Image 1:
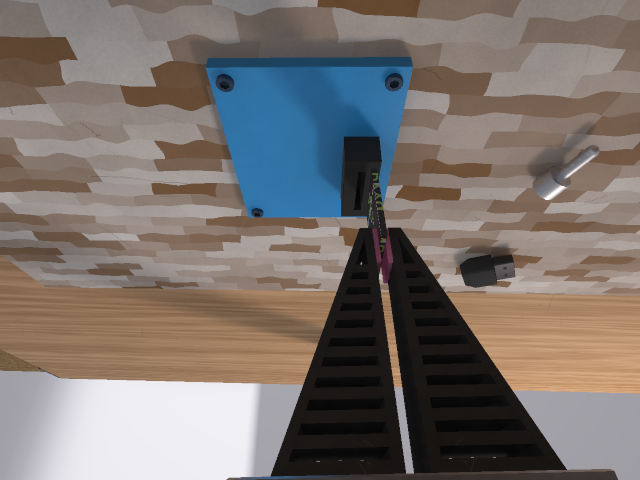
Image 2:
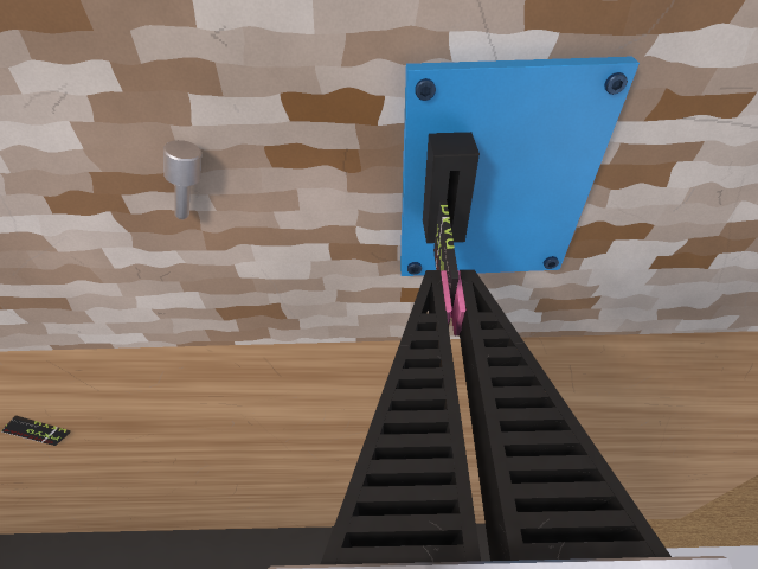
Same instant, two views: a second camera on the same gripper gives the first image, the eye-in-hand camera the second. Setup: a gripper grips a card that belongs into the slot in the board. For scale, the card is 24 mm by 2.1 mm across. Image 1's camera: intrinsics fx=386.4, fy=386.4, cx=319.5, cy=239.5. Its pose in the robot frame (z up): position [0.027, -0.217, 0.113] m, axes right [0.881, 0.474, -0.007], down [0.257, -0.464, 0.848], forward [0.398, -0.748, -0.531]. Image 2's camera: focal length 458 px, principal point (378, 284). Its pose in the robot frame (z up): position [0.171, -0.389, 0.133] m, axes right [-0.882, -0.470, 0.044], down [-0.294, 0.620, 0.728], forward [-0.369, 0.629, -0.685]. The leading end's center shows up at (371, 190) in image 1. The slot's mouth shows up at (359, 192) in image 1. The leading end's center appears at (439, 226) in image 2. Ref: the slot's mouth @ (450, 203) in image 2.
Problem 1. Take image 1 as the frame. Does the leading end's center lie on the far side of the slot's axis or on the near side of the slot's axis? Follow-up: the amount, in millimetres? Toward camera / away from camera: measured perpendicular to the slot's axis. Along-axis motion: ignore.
near side, 5.5 mm
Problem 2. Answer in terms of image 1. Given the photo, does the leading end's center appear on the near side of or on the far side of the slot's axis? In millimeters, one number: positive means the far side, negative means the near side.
-5.5
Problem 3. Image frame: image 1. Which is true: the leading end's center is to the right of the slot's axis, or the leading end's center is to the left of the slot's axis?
right
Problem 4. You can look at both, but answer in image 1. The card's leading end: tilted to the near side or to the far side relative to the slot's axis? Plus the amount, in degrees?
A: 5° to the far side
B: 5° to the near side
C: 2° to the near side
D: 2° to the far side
A
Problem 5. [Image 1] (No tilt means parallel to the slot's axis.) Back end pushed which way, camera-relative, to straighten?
Away from the camera.
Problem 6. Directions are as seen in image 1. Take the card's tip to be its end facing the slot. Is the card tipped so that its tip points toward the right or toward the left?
Its tip points toward the left.
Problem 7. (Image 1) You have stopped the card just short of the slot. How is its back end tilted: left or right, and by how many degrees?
Right, 2°
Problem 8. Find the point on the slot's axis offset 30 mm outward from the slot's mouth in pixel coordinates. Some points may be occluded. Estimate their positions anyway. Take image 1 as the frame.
(363, 253)
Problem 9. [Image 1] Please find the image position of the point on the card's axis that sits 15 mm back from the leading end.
(375, 219)
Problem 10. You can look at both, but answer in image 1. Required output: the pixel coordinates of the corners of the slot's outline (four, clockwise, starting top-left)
(358, 171), (366, 171), (361, 209), (354, 209)
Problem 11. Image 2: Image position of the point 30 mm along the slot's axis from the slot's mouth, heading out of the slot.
(466, 265)
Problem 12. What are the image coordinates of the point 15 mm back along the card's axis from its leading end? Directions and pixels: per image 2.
(444, 259)
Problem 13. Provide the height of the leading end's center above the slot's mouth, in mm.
4.4 mm
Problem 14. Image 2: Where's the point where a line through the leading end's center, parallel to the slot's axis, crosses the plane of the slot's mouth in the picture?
(437, 217)
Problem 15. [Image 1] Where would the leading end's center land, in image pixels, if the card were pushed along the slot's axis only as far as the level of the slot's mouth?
(370, 182)
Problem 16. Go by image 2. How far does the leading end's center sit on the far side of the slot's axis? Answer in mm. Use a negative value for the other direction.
4.8
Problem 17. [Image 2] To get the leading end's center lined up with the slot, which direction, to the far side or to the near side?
near side
